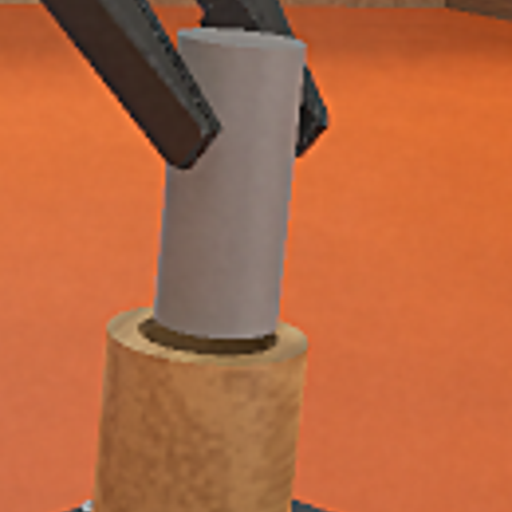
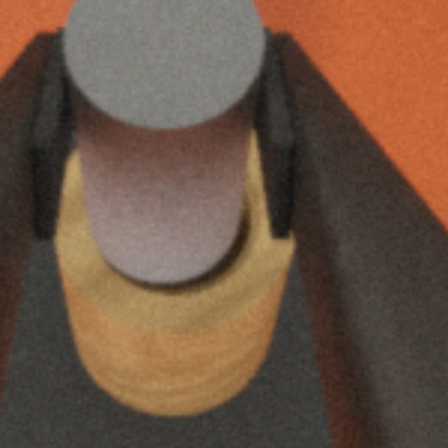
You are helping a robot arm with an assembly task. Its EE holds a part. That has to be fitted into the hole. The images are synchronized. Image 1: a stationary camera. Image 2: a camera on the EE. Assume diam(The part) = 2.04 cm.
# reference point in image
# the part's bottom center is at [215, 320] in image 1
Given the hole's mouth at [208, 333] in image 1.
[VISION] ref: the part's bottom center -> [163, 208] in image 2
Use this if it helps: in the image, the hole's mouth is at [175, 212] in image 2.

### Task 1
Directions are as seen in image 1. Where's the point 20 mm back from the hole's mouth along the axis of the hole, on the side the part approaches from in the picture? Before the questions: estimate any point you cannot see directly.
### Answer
[219, 214]
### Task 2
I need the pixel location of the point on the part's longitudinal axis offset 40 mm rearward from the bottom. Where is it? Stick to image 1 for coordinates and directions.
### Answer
[238, 78]
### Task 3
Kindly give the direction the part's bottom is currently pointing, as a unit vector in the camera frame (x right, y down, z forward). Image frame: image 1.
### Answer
[-0.10, 0.98, 0.19]
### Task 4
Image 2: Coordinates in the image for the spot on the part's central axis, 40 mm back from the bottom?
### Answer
[163, 67]
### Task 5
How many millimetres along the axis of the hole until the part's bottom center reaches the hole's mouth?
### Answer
2 mm
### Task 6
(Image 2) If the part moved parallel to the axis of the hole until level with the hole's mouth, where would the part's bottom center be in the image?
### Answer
[163, 214]
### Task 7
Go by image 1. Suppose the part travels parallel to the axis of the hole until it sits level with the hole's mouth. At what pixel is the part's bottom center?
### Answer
[214, 331]
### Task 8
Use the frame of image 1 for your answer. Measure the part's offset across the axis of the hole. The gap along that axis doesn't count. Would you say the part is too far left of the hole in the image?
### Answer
No
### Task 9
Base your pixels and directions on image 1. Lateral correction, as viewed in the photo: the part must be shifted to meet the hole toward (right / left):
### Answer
Left
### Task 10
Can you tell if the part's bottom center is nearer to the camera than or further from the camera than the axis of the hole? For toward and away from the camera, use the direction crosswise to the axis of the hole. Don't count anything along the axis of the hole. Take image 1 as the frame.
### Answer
further
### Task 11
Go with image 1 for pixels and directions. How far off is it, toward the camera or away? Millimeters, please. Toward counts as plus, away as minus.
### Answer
-1 mm
